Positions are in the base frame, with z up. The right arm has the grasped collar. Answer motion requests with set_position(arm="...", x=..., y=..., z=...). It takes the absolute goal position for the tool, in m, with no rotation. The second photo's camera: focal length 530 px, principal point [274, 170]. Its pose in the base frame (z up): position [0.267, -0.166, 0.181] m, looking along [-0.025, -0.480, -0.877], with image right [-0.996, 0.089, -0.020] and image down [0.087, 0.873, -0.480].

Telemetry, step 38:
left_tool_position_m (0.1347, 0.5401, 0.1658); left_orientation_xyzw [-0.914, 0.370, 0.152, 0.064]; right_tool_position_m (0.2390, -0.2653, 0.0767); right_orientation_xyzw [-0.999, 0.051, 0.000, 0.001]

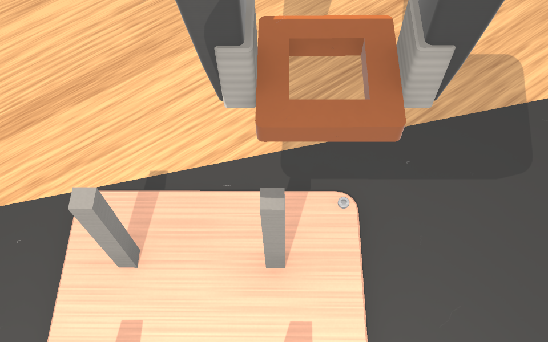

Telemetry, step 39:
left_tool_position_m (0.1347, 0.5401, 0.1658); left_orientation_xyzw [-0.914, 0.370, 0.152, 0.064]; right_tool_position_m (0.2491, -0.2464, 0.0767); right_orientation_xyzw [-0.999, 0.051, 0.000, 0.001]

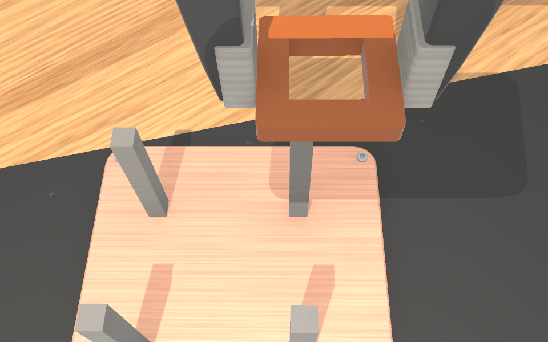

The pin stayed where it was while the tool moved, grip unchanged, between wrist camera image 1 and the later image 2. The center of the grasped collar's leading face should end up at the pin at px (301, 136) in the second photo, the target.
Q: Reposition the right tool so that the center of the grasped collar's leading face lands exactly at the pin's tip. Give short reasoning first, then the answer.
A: Now at (0.2491, -0.2464, 0.0767)
Move by (0.0055, -0.0006, -0.0244)
x: 0.2491 + 0.0055 = 0.2546
y: -0.2464 - 0.0006 = -0.2470
z: 0.0767 - 0.0244 = 0.0523
=> set_position(arm="right", x=0.2546, y=-0.2470, z=0.0523)

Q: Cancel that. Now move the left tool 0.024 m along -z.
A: set_position(arm="left", x=0.1347, y=0.5401, z=0.1418)

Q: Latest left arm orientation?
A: [-0.914, 0.370, 0.152, 0.064]
